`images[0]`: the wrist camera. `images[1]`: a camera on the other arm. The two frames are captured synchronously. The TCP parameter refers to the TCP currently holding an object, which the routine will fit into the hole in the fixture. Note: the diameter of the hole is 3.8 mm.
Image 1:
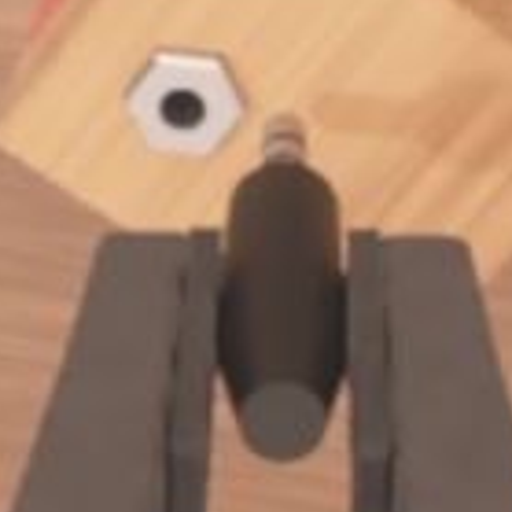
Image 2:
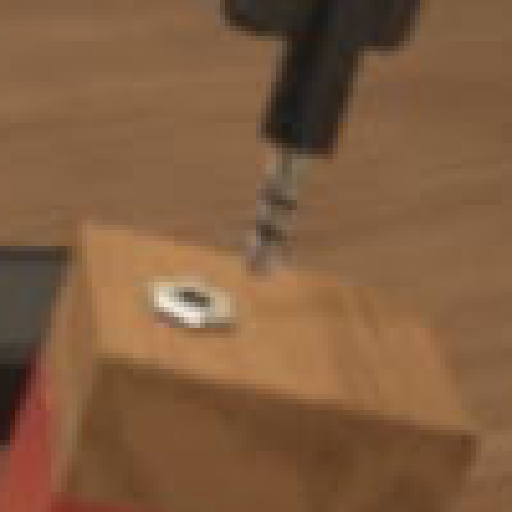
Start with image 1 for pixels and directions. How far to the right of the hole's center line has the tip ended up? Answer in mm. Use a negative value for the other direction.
7.9

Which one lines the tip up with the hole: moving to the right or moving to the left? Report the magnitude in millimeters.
left, 7.9 mm

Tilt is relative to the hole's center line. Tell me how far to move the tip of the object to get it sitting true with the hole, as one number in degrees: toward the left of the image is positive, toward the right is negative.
-3.5°

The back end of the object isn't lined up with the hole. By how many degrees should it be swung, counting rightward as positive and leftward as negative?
-3.5°

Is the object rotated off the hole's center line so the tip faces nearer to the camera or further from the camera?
further

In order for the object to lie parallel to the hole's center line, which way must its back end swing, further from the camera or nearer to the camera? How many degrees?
further, 7.0 degrees

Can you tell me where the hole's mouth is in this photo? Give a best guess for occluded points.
(182, 109)

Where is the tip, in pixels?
(283, 130)

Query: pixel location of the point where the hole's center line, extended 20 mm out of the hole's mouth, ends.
(145, 255)

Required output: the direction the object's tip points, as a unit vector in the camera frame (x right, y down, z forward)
[-0.03, -0.23, 0.97]

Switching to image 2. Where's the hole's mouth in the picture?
(195, 298)

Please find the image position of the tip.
(258, 273)

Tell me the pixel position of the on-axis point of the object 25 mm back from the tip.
(325, 40)

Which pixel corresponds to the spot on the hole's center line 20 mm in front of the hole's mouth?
(252, 117)

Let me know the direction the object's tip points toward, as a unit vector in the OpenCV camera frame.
[-0.23, 0.94, 0.25]

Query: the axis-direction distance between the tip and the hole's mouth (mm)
2.3 mm

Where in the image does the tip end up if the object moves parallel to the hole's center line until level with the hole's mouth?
(251, 293)

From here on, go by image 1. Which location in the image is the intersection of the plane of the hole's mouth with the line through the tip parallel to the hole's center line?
(286, 115)

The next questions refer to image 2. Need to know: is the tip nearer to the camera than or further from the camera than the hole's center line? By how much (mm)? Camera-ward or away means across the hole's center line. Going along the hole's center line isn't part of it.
further, 6.0 mm

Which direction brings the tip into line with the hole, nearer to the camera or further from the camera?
nearer

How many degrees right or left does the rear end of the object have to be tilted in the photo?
1.7° right.

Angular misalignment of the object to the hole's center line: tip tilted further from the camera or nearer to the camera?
nearer

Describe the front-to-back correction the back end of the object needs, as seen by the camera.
Leaning toward the camera
